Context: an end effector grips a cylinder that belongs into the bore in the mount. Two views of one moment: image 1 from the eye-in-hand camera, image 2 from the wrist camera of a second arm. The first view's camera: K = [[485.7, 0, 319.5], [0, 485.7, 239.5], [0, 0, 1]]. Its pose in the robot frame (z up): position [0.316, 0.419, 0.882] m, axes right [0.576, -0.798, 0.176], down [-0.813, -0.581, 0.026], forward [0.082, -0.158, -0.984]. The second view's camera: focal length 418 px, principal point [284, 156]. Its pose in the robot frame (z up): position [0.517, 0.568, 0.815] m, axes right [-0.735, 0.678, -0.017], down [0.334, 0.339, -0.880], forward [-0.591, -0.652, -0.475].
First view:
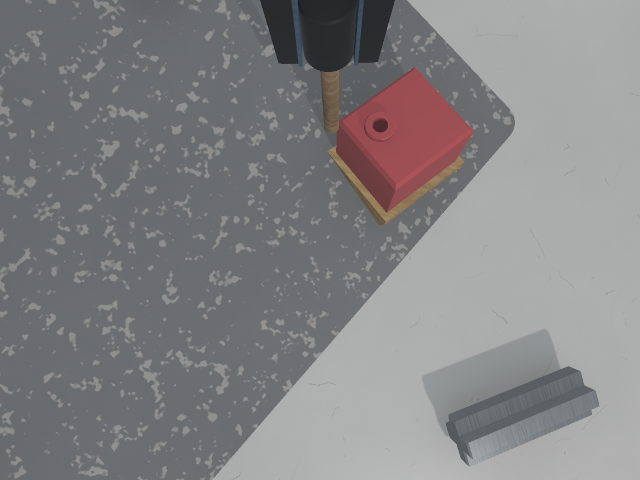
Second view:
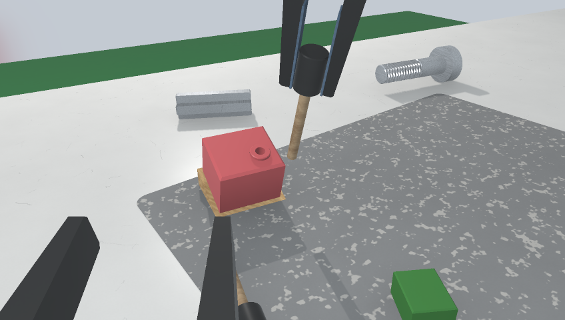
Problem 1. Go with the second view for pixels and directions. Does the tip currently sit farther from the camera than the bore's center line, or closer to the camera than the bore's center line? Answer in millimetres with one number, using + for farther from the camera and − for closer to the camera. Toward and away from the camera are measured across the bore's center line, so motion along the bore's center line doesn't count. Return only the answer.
-2
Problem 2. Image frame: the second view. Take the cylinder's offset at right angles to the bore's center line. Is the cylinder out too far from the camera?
No
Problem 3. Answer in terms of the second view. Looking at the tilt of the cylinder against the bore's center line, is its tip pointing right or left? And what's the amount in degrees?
1 degree left
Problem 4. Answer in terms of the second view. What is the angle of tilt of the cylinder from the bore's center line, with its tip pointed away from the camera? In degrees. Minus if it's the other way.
-1
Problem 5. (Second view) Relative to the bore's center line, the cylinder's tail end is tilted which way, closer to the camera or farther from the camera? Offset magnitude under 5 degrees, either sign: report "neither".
neither
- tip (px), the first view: [331, 126]
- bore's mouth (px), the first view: [380, 125]
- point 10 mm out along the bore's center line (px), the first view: [383, 112]
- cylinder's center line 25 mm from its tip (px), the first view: [330, 92]
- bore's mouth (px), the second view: [260, 150]
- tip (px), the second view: [291, 156]
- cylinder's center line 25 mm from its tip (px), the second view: [298, 124]
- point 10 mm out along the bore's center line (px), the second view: [261, 138]
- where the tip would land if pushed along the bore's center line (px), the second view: [291, 157]
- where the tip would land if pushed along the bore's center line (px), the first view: [331, 127]
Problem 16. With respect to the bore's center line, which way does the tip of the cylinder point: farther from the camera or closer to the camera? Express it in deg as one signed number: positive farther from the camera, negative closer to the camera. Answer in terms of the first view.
1
